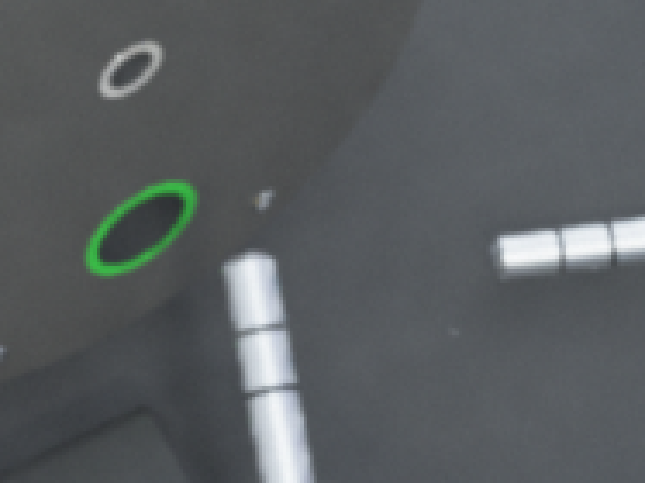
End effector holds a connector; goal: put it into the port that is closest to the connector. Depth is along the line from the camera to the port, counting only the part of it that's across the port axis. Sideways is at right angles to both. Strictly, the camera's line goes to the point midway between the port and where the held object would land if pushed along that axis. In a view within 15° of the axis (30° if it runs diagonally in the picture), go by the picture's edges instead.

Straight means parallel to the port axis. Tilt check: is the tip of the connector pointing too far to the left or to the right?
right
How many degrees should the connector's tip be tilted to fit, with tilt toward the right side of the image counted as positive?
-28°
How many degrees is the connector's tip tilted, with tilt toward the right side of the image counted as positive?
28°
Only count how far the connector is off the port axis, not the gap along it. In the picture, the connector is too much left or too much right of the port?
Too much left
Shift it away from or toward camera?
Away
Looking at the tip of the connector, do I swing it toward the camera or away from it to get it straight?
Away
